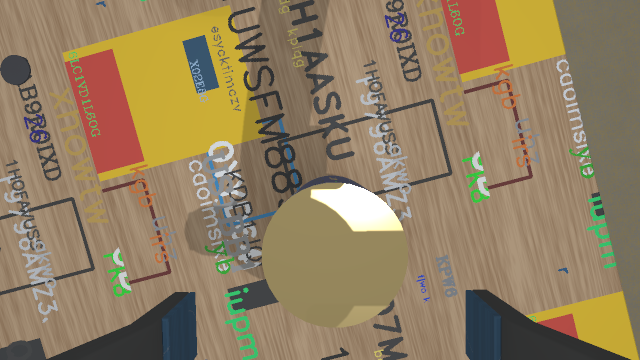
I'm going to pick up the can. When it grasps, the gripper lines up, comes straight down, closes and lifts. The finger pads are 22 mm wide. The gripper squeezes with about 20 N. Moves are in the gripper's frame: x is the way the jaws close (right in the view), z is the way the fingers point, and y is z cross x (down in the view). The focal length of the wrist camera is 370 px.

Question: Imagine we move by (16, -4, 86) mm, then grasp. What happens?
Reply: A finger hits the can on the way in.

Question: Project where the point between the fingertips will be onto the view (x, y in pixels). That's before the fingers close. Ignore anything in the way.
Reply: (356, 249)
